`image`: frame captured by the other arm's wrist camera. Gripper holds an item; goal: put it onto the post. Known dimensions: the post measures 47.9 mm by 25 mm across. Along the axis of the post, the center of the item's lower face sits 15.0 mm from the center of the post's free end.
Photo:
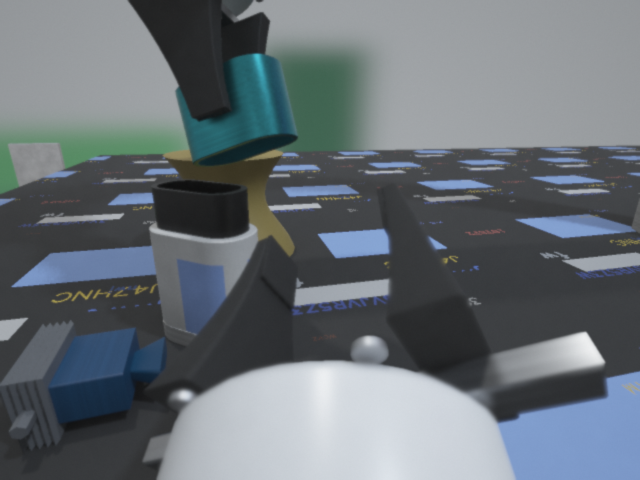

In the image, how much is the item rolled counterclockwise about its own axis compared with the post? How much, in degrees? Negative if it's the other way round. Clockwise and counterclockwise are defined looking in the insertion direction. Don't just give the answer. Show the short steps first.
Across its bottom, its midline runs from (203,167) to (293,134)
Matched to the post, that would run from (203,167) to (292,134)
So it's rolled about 1° counterclockwise
=> 1

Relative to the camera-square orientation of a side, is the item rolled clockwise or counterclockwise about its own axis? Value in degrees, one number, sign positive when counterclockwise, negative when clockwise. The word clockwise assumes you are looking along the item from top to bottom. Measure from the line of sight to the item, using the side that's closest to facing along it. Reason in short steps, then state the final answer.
Across its bottom, its midline runs from (203,167) to (293,134)
Square to the camera, that would run from (187,163) to (300,141)
So it's rolled about 34° clockwise
=> -34

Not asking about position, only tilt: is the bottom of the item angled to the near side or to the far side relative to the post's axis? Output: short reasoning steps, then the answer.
If it were straight, the item would be seen about 84° from end-on
It's seen about 102° from end-on
Its top leans 102 - 84 = 18° to the far side, so its bottom points to the near side
=> near side

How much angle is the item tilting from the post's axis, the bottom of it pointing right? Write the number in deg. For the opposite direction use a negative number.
9

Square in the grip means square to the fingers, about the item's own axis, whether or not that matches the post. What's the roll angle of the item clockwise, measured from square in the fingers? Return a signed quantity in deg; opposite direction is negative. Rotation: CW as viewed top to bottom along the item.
11

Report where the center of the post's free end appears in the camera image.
(198,186)

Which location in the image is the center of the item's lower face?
(245,152)

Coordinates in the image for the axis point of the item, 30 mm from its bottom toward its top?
(230,89)

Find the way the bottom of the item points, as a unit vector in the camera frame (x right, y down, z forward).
[0.23, 0.97, 0.06]

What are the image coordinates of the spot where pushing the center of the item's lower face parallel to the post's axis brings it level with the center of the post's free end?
(247,182)
